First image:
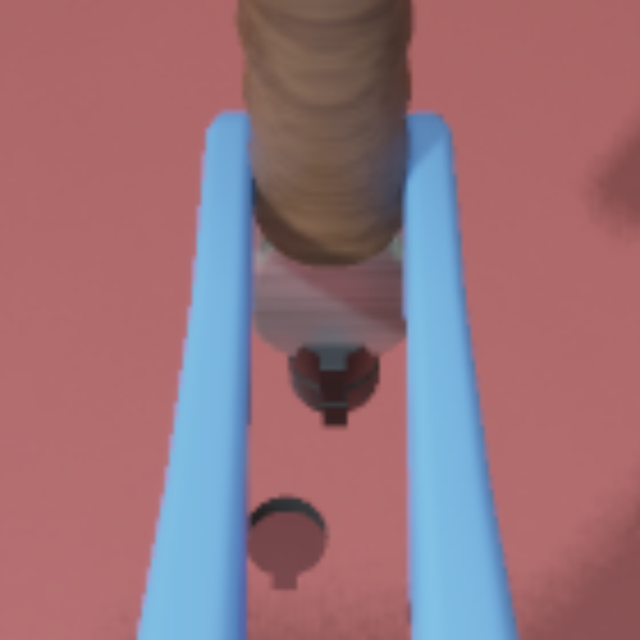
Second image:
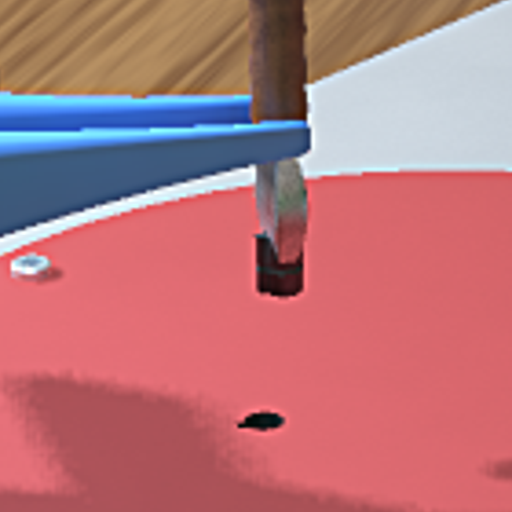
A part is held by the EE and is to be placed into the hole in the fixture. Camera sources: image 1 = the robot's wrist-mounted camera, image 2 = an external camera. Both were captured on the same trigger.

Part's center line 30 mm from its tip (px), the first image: (327, 83)
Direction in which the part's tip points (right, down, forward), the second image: [-0.06, 0.92, 0.40]
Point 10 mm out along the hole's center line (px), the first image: (283, 476)
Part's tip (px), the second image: (283, 289)
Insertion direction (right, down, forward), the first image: [-0.02, 0.52, 0.86]
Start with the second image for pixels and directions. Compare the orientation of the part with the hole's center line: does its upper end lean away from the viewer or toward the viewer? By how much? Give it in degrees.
Away, 1°
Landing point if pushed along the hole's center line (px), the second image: (286, 428)
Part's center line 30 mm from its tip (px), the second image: (278, 66)
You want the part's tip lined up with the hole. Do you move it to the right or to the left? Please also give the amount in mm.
Left, 2.8 mm
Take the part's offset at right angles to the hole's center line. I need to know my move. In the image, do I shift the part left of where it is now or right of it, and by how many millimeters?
Left of it, 2.8 mm
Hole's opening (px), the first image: (285, 536)
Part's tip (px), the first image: (334, 374)
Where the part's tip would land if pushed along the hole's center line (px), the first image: (333, 504)
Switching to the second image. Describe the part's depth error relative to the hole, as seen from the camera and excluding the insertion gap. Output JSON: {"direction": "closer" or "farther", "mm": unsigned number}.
{"direction": "closer", "mm": 2.3}
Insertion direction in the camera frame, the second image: [-0.06, 0.91, 0.41]
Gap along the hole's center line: 19.7 mm
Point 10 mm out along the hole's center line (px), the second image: (262, 351)
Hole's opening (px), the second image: (263, 421)
